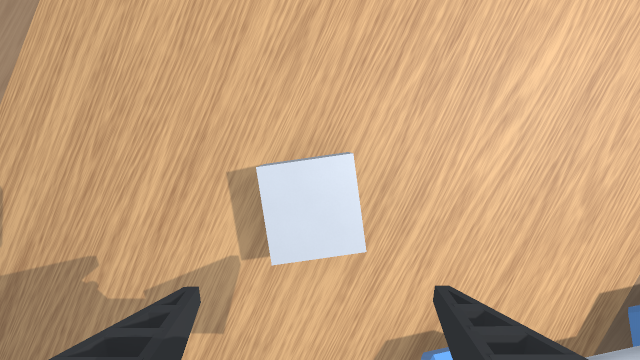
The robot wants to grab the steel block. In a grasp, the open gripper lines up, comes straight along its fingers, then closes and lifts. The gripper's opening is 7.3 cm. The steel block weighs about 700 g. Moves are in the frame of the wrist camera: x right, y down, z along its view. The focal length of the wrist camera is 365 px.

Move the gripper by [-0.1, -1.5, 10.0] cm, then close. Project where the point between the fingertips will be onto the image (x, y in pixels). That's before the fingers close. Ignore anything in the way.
[316, 214]

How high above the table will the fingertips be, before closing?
1.7 cm

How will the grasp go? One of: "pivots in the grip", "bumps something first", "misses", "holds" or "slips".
holds

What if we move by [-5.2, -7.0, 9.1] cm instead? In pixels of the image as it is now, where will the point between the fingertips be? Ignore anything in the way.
[225, 119]
